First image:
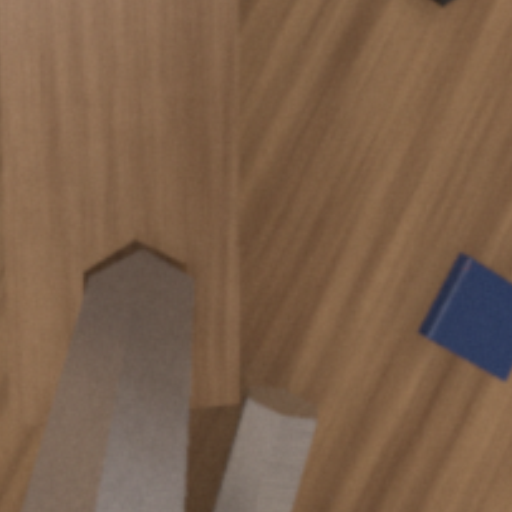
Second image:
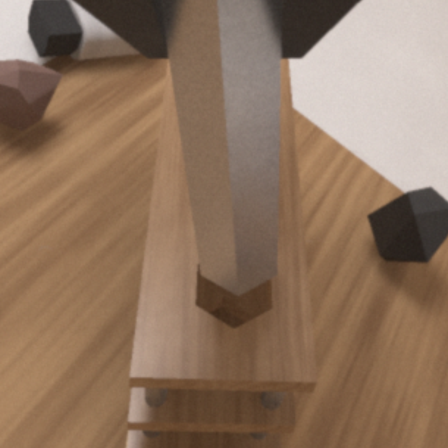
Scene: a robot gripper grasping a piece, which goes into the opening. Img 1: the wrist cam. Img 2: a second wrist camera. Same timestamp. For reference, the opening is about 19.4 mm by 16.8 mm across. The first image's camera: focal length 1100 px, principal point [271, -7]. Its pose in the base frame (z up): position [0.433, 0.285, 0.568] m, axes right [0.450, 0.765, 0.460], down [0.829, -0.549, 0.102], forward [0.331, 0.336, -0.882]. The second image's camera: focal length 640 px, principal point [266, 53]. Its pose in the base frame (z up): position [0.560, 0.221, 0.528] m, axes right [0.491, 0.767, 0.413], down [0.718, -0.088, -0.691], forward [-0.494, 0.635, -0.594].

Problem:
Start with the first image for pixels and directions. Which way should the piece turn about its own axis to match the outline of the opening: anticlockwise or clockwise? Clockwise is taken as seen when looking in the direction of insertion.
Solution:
Anticlockwise

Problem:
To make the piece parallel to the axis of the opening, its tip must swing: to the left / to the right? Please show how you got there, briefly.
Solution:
Tip at [141, 306]
30 mm back along its center line: [125, 406]
If it were straight, that would be at [163, 398]
The difference has a component of 39.0 px to the left
At about 8.01 px/mm, that's 39.0 / 8.01 = 4.9 mm
Its back end leans asin(4.9 / 30) = 9° that way, so its tip points to the right
Answer: Left

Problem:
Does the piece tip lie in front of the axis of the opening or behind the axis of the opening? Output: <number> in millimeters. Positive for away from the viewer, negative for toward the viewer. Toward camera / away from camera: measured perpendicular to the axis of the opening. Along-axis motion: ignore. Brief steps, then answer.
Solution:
The first image: tip at [141, 306], opening at [135, 297]
The second image: tip at [239, 254], opening at [234, 286]
Let g be the gap along the axis, d the offset away from the first image's camera, and s the offset to the right in the first image
s ≈ 0.5 mm
In the first image it looks 1.6 mm out along the axis: 0.38 g + 0.92 d = 1.6
In the second image it looks 6.4 mm out along the axis: 0.49 g - 0.8 d + 0.36 s = 6.4
Solving: g = 9.3 mm, d = -2.1 mm
Answer: -2.1
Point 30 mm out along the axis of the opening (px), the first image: [155, 381]
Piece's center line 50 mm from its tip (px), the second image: [230, 95]
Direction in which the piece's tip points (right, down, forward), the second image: [0.00, 0.73, 0.68]
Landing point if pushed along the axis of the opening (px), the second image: [234, 277]
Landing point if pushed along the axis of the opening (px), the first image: [135, 284]
